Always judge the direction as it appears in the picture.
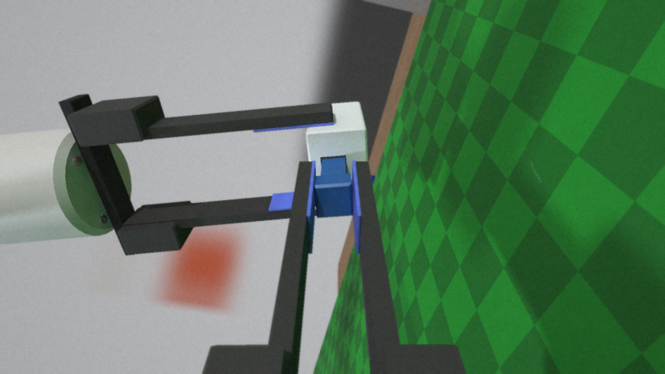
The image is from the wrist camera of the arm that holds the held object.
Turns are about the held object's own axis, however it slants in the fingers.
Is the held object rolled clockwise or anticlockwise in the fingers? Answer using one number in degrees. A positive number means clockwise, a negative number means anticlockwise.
-5
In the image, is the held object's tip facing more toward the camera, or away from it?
Away
